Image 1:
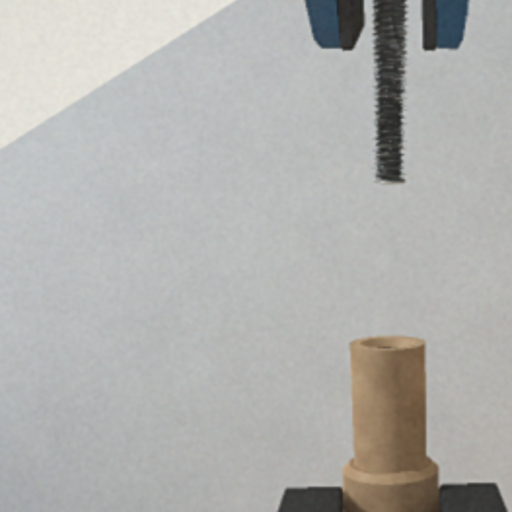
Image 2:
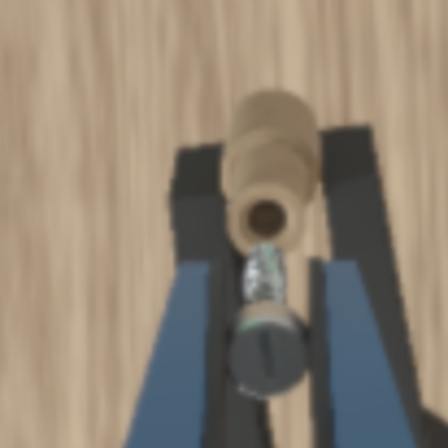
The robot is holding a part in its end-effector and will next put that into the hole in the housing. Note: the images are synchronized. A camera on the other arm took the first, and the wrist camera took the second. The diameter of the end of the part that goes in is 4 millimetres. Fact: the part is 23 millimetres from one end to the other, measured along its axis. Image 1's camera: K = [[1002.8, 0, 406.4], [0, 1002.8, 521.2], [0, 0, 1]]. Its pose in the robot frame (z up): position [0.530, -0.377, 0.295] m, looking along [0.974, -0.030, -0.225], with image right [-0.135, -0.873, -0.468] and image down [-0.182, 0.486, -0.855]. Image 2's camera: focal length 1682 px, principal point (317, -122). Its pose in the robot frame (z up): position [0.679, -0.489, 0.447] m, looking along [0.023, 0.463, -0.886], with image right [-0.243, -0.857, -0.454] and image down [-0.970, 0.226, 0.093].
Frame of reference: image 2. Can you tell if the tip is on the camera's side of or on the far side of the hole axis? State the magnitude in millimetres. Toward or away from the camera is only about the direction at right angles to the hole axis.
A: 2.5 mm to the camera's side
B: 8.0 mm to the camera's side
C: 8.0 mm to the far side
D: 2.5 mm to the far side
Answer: A
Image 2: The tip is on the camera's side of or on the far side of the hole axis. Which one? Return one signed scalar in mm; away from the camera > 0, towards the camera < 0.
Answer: -2.5
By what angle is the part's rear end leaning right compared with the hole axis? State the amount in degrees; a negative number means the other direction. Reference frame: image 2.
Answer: 2
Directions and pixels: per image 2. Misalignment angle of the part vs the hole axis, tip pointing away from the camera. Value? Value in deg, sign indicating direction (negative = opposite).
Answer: 1
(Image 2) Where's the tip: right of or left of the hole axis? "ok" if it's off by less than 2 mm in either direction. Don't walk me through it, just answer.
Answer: ok
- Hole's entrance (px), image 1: (387, 342)
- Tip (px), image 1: (389, 183)
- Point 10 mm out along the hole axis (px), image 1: (385, 254)
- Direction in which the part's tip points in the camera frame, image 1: [-0.01, 0.94, 0.35]
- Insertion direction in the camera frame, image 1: [0.02, 0.93, 0.36]
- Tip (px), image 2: (266, 260)
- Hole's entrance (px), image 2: (267, 221)
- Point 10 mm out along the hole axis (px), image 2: (265, 256)
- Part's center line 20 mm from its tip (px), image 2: (267, 344)
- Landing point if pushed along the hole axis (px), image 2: (270, 200)
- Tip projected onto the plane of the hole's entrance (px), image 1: (392, 338)
